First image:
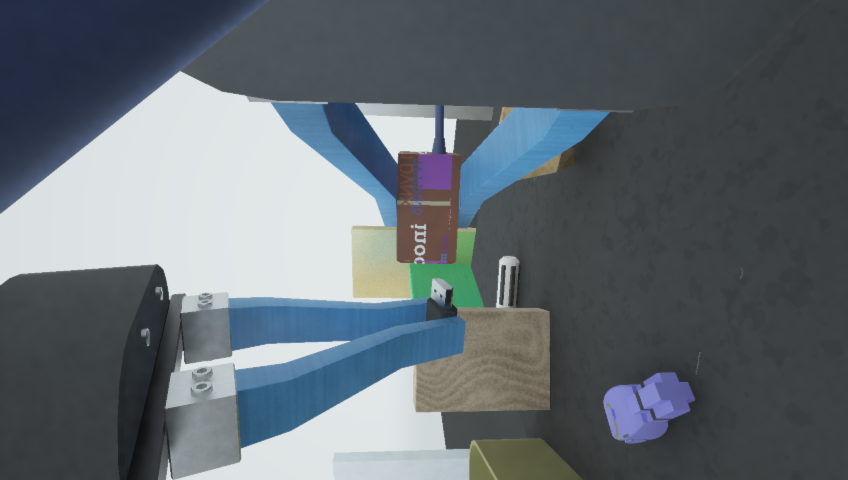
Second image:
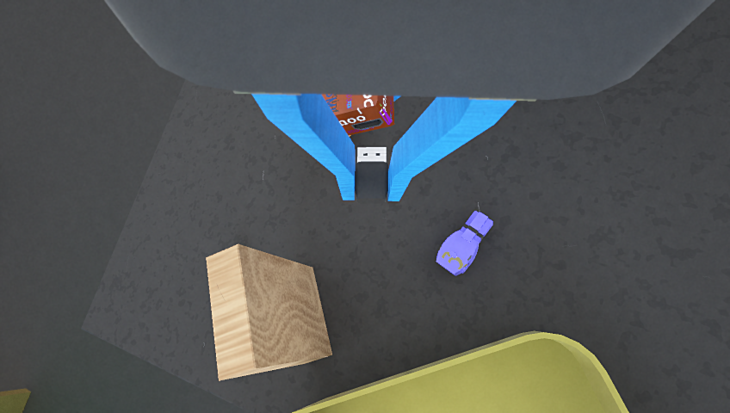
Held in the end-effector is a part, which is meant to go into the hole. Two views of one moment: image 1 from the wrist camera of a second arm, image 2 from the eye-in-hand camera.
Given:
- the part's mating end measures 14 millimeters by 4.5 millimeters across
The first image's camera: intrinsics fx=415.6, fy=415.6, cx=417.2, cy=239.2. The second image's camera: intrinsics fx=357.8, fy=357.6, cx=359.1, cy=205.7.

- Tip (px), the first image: (443, 283)
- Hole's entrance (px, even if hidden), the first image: (435, 256)
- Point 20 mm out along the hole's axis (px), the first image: (433, 301)
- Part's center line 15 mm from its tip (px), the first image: (441, 316)
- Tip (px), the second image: (371, 149)
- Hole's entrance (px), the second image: (367, 124)
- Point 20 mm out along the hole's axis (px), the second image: (368, 161)
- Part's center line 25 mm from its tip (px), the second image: (371, 195)
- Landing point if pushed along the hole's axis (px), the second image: (371, 128)
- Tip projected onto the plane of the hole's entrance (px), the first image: (444, 257)
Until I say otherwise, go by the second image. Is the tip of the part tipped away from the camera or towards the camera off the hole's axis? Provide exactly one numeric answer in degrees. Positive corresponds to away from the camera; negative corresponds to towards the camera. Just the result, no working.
2
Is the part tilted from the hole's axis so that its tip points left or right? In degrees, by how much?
Right, 1°
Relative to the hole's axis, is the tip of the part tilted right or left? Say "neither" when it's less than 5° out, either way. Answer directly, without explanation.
neither
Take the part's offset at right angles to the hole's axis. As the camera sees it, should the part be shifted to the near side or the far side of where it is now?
the near side
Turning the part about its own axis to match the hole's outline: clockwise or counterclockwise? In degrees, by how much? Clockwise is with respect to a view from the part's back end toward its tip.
Counterclockwise, 21°
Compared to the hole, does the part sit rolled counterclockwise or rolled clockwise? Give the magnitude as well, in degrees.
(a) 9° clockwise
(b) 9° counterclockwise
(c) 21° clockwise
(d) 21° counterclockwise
c
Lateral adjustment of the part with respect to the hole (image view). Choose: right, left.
Left
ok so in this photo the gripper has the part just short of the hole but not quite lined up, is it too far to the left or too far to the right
too far to the right
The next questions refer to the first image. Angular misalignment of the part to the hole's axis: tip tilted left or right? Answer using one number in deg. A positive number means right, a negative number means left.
2
